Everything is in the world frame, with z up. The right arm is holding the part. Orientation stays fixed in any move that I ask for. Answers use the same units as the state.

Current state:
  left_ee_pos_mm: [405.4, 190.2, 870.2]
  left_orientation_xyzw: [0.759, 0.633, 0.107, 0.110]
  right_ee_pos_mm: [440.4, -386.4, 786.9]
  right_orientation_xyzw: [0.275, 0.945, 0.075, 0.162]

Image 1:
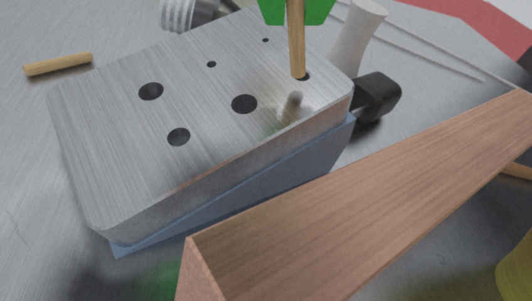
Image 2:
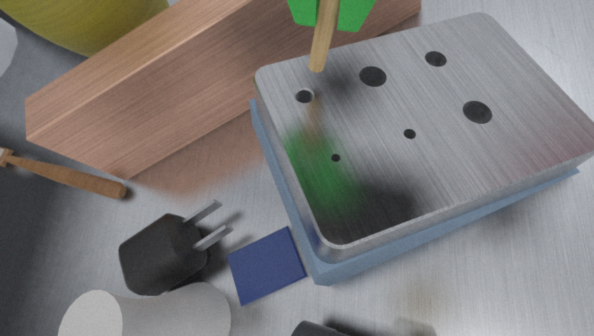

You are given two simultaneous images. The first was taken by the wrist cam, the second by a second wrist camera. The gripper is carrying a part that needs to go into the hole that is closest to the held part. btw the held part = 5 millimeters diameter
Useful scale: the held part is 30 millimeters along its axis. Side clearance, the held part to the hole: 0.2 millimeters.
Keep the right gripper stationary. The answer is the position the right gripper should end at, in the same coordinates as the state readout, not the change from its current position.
[440.4, -386.4, 786.9]
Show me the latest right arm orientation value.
[0.275, 0.945, 0.075, 0.162]
